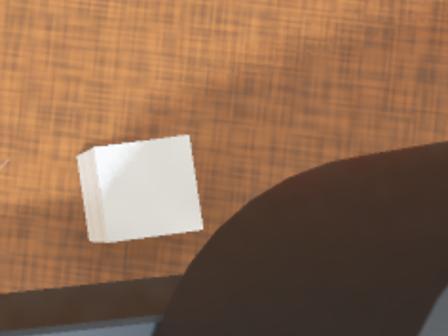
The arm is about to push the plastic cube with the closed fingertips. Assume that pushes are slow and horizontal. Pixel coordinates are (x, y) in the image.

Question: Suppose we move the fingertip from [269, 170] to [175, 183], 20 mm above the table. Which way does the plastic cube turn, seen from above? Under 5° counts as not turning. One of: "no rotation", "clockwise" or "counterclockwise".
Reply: no rotation

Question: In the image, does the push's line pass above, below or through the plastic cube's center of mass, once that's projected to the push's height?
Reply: Through it

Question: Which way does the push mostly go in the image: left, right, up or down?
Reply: left
